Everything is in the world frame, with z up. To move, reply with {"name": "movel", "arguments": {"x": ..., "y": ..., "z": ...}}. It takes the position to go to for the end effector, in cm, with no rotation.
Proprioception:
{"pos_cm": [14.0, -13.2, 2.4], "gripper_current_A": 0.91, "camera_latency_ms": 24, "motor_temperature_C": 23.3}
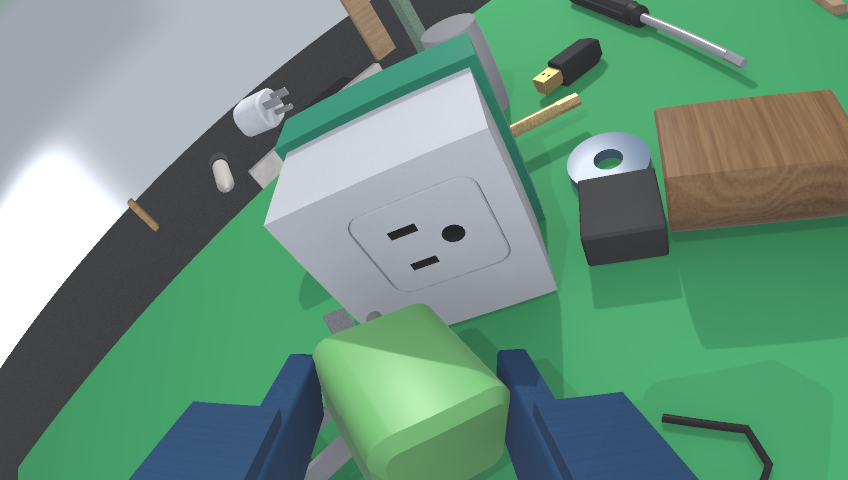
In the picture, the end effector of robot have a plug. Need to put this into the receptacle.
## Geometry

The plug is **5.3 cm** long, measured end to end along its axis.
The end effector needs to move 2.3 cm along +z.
{"name": "movel", "arguments": {"x": 14.0, "y": -13.2, "z": 4.7}}
